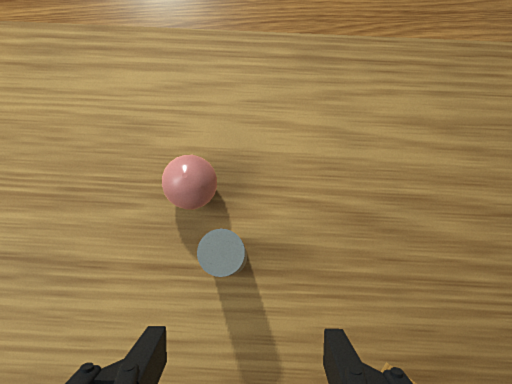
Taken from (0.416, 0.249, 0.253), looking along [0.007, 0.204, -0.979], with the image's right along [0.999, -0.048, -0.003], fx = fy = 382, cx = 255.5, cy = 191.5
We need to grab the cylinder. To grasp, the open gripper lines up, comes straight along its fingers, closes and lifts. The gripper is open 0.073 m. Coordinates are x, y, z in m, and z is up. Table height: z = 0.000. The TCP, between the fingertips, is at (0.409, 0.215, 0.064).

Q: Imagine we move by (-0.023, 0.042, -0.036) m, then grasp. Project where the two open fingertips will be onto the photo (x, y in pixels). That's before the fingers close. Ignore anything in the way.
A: (141, 258) and (267, 260)

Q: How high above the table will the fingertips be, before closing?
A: 0.028 m

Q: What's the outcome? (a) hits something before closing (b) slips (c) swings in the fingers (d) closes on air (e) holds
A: e
